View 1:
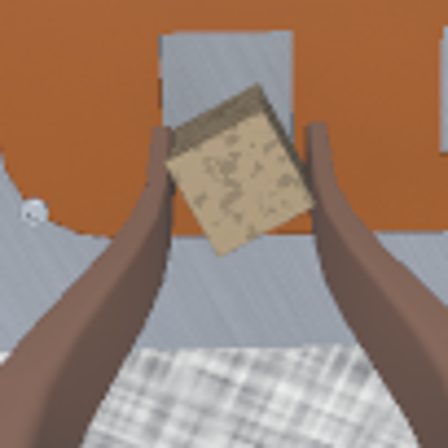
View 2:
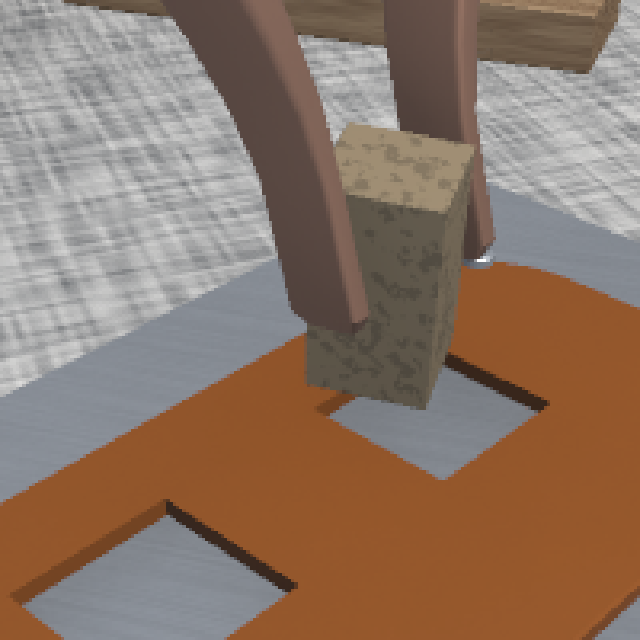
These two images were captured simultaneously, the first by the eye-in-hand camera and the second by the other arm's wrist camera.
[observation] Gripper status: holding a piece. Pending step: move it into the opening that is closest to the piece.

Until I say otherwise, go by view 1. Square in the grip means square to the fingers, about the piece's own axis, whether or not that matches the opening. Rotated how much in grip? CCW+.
+27.5°
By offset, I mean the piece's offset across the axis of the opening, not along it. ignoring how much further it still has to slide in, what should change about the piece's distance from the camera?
make it closer
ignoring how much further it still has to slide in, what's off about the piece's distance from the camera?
it's too far
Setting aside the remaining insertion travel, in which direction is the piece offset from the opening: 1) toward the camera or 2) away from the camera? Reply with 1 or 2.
2
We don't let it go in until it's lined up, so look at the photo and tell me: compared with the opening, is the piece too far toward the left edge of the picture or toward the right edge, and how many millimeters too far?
Toward the right edge, 3 mm
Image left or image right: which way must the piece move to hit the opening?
Image left
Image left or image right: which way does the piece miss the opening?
Image right
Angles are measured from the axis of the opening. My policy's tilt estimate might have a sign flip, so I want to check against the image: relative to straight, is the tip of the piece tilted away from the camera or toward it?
The tip is tilted away from the camera.
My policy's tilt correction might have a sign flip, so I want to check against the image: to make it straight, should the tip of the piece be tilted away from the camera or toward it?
The tip should be tilted toward the camera.
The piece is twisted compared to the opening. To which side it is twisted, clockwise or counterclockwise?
Counterclockwise
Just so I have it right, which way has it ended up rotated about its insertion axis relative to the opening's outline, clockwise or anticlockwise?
Anticlockwise
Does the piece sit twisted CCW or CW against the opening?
It sits twisted 27.5° CCW.
